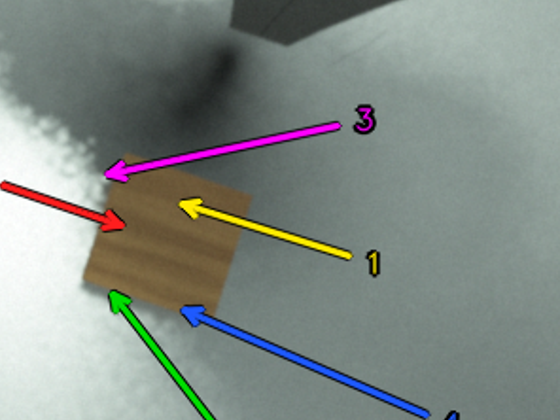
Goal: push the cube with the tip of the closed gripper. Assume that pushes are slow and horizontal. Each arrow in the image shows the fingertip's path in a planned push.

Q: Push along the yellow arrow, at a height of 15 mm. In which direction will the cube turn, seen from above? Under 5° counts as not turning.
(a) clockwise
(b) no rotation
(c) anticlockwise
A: c
